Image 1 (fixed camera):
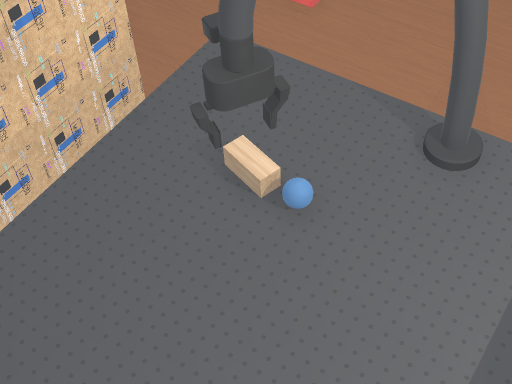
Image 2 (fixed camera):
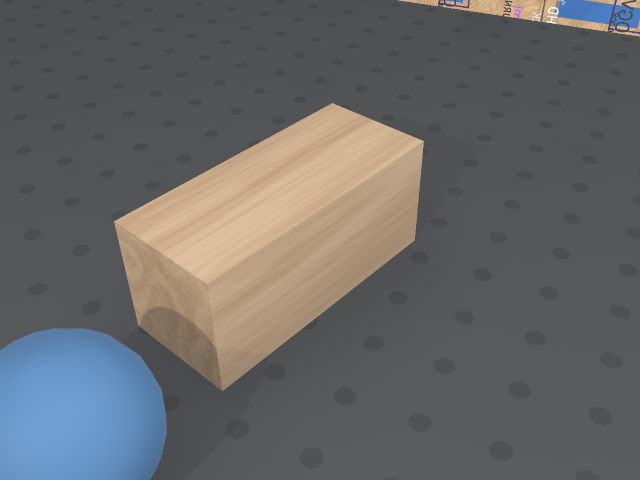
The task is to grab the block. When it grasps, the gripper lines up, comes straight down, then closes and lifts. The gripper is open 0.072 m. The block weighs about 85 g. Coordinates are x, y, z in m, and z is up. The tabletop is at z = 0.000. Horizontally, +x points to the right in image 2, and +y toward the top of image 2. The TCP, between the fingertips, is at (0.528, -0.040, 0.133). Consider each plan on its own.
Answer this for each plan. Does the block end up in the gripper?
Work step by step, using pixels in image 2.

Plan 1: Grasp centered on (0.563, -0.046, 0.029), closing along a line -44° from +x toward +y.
Open fingertips: (186, 174) and (349, 273)
Their height above the table: 0.029 m
Way in: clear.
The fingers overlap it by 0.011 m from their tips.
Width at the pads: 0.038 m
Once gripped, the pads press on it head-on.
Weight: about 85 g
Center of mass: (283, 232), 0.008 m horizontally from the middle of where it's gripped
The pads can hold that.
Answer: Yes.

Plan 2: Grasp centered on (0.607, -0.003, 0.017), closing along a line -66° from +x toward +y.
Open fingertips: (348, 126) and (445, 228)
Their height above the table: 0.017 m
Way in: clear.
The fingers overlap it by 0.023 m from their tips.
They meet a corner or a slope.
That's too steep for friction to hold.
Answer: No.
